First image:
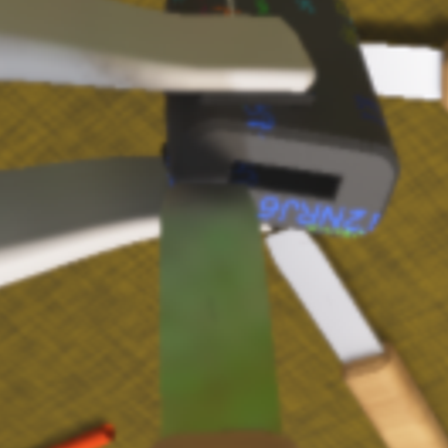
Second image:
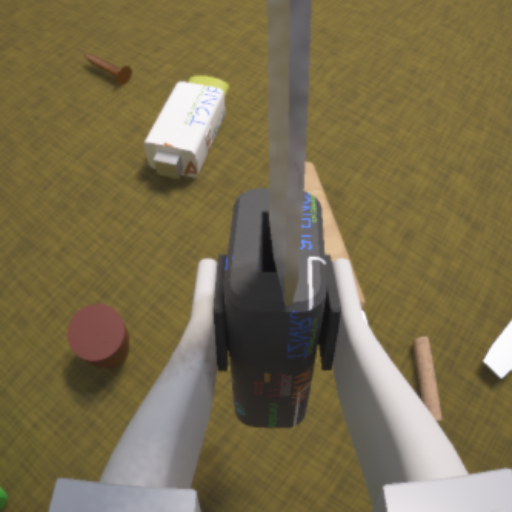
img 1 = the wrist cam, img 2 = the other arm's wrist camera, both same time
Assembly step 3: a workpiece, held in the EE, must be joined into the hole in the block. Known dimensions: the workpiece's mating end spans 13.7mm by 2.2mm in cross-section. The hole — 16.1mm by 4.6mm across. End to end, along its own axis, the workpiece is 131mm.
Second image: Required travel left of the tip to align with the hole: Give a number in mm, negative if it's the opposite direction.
2.0

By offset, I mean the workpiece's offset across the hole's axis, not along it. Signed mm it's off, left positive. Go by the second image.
-2.0 mm

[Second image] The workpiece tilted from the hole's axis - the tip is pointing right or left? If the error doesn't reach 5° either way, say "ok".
ok

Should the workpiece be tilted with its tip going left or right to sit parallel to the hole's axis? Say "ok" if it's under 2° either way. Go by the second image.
ok

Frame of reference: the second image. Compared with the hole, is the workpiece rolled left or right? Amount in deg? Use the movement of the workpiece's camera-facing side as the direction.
Right, 12°

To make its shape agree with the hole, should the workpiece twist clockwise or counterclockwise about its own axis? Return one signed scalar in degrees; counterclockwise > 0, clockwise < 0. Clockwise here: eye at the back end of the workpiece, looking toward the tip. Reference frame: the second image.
-12

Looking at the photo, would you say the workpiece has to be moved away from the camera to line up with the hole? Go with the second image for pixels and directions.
Yes

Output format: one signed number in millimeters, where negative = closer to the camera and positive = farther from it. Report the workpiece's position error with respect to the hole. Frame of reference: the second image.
-11.2

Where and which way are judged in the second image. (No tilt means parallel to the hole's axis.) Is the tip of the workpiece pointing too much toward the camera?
No

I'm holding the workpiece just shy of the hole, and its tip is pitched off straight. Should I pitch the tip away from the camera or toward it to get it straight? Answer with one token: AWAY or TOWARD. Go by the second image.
TOWARD
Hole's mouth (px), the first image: (285, 180)
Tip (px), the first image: (207, 186)
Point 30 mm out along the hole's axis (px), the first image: (310, 324)
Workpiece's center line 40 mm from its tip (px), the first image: (218, 387)
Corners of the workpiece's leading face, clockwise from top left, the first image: (168, 184), (245, 182), (245, 188), (168, 190)
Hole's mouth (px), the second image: (272, 239)
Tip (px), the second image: (282, 280)
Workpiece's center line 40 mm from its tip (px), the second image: (286, 61)
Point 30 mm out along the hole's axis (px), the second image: (275, 97)
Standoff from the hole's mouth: 1.3 mm
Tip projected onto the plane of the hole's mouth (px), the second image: (282, 284)
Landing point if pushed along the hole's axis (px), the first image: (206, 181)
